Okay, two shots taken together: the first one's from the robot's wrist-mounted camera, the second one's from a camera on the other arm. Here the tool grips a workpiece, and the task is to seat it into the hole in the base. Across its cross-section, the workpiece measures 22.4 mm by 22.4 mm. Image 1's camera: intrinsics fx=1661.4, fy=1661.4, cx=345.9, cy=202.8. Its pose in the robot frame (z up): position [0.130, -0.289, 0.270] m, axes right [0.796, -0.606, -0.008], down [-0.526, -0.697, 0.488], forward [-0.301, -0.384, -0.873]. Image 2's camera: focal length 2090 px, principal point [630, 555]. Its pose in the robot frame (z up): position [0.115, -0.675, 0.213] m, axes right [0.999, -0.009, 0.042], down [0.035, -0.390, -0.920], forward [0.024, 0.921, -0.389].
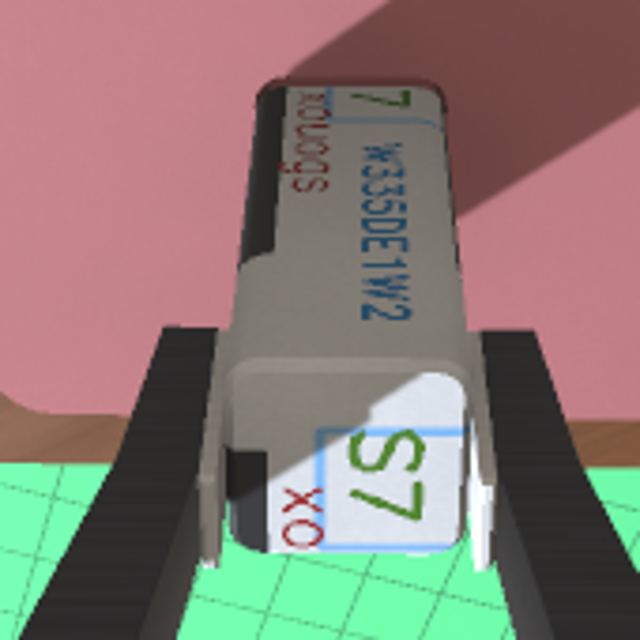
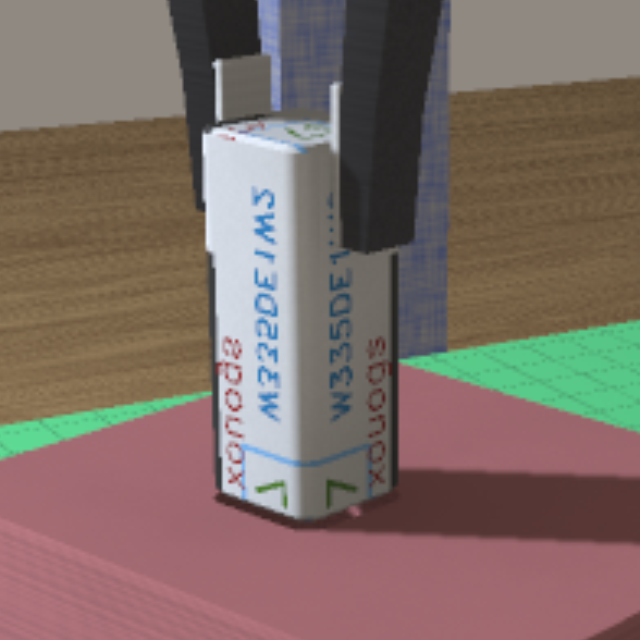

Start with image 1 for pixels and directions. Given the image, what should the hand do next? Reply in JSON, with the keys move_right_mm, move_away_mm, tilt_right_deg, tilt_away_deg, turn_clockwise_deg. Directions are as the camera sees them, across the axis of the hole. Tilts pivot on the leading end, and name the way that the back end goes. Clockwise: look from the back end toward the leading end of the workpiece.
{"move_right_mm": 0.1, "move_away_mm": -0.1, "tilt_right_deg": 0, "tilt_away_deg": 0, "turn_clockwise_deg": 0}
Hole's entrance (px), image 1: [350, 162]
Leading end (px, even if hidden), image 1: [349, 167]
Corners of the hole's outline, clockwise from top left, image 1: [254, 75], [448, 77], [441, 244], [258, 243]
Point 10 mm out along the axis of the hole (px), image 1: [350, 202]
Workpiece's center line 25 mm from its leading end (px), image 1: [349, 275]
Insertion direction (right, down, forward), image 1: [0.01, -0.49, 0.87]
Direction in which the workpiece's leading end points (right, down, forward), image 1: [0.01, -0.49, 0.87]
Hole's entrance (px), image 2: [308, 496]
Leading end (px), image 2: [307, 489]
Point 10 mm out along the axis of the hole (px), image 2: [306, 437]
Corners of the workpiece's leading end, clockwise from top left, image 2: [214, 490], [307, 457], [399, 488], [306, 524]
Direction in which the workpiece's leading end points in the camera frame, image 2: [-0.04, 0.92, 0.39]
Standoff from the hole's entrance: 1.2 mm
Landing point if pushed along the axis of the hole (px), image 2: [307, 496]
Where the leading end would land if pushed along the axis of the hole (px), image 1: [349, 163]
